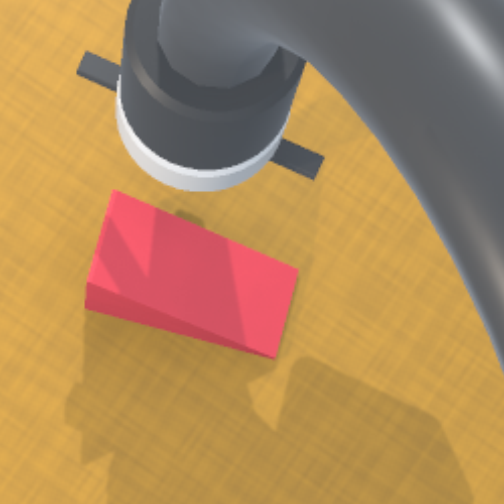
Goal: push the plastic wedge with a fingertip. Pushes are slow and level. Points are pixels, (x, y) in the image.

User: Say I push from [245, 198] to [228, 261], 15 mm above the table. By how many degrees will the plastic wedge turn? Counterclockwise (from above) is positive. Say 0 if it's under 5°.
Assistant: -13
